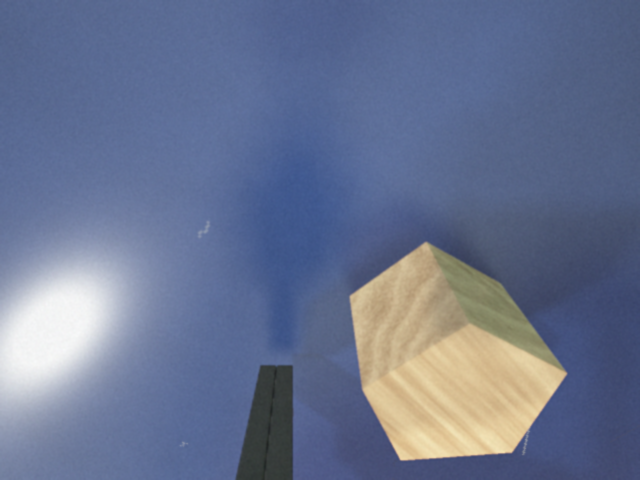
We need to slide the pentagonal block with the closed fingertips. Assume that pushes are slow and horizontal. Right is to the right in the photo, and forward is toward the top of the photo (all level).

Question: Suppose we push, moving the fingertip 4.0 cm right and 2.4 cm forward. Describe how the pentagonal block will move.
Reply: It slides, and turns clockwise by about 25° (seen from above).

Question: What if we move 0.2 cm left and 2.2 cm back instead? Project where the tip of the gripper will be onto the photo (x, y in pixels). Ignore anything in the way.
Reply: [275, 433]

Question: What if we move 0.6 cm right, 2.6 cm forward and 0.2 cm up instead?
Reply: [292, 333]
